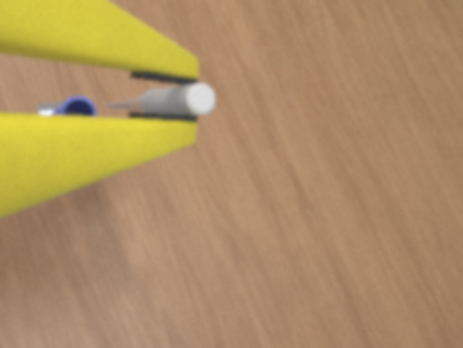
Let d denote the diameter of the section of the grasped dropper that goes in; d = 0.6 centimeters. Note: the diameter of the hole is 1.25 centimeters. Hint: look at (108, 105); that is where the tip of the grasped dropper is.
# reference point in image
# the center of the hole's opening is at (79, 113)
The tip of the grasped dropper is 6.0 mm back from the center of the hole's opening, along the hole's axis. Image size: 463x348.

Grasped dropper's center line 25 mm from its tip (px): (126, 104)
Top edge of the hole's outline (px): (79, 99)
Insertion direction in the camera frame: [-0.41, 0.06, 0.91]
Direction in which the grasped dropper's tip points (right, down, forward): [-0.53, -0.02, 0.85]
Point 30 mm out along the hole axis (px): (87, 106)
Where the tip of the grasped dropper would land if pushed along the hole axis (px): (106, 107)
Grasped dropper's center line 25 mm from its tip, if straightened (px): (117, 99)
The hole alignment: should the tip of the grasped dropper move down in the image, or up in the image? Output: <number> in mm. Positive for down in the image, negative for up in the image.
+3.2
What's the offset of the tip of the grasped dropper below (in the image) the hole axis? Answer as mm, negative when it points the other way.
-3.2
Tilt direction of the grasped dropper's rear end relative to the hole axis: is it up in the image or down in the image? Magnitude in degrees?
4° down
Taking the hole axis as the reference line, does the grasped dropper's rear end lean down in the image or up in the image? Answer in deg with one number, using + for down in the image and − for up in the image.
+4
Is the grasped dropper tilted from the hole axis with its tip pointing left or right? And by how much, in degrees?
8° left
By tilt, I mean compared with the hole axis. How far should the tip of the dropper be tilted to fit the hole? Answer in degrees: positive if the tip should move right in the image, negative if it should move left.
+8°
